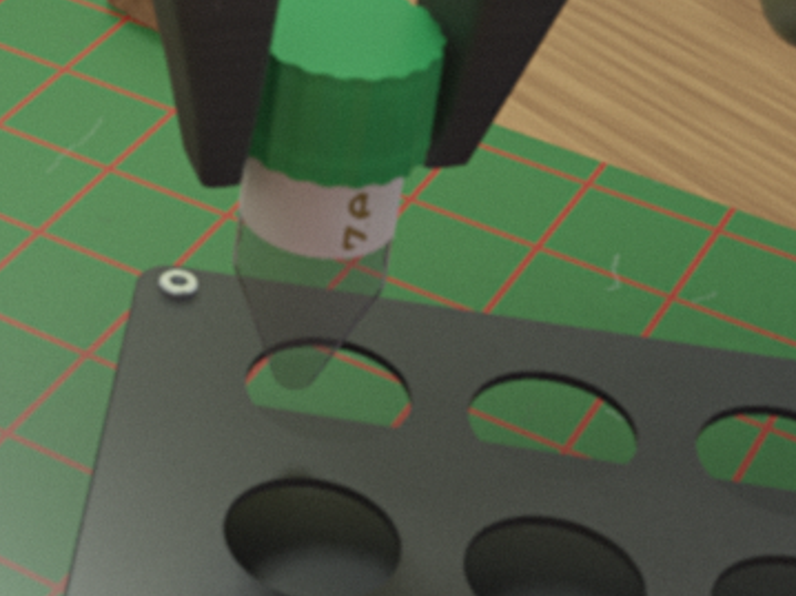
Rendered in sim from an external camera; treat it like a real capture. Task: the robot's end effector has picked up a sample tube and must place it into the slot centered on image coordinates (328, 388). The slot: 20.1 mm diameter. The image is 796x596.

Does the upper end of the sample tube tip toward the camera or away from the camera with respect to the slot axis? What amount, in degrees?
Away, 1 degree
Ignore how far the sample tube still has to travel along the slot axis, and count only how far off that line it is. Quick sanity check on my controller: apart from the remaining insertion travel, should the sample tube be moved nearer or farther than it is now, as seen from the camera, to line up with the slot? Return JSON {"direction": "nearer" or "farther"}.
{"direction": "farther"}
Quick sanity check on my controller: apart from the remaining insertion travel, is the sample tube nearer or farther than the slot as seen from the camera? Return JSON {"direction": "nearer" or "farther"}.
{"direction": "nearer"}
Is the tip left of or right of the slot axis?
Left
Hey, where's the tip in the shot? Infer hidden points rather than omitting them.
(293, 378)
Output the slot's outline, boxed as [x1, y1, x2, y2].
[246, 337, 411, 442]
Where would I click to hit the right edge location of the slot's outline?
(411, 401)
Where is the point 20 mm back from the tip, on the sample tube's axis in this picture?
(313, 236)
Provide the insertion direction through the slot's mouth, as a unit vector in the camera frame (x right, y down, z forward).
[-0.04, 0.88, 0.46]
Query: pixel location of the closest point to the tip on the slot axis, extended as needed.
(336, 327)
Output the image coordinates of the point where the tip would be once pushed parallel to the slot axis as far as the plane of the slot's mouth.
(285, 440)
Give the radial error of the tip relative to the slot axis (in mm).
11.8 mm
